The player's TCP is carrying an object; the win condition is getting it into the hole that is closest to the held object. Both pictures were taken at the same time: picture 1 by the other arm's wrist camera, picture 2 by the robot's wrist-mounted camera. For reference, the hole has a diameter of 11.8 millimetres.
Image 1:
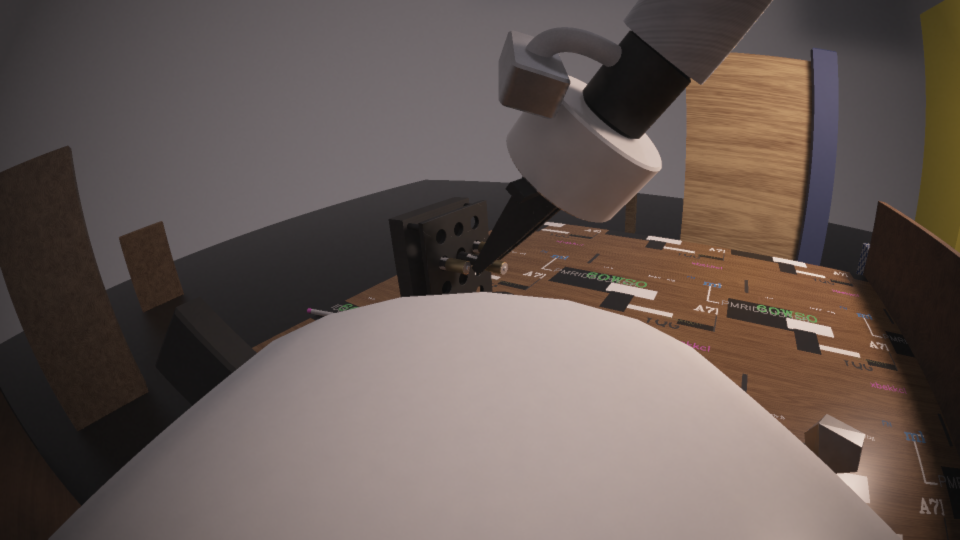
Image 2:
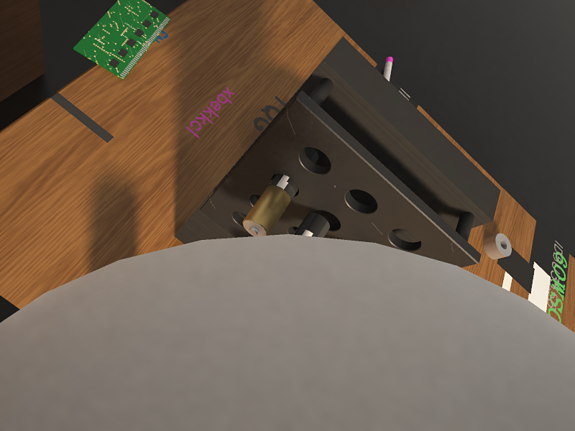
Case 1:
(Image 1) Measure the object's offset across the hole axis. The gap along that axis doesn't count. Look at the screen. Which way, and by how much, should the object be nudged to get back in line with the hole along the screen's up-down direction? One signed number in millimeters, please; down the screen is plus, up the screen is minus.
-2.5 mm

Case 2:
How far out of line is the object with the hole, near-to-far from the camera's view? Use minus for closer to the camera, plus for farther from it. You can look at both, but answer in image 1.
-1.4 mm

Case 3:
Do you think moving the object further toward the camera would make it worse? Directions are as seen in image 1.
Yes

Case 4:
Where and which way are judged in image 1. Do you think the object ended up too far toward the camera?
Yes

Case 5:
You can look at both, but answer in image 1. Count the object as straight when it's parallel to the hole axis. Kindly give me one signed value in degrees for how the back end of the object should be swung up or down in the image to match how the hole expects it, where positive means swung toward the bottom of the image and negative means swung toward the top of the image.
-3°

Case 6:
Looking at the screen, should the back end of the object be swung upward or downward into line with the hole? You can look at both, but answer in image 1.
upward

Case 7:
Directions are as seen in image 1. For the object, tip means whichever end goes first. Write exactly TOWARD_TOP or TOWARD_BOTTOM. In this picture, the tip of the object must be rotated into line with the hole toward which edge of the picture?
TOWARD_BOTTOM
